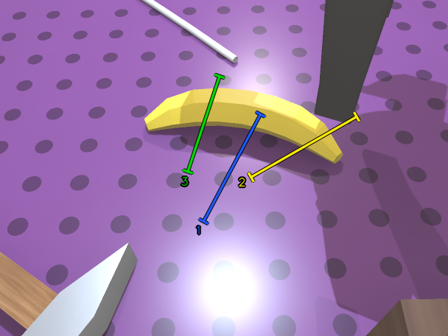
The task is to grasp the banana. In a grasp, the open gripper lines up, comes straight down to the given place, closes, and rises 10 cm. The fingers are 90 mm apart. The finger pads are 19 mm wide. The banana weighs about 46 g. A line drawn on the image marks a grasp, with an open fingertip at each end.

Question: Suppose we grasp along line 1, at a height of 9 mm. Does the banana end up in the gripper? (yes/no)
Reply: no
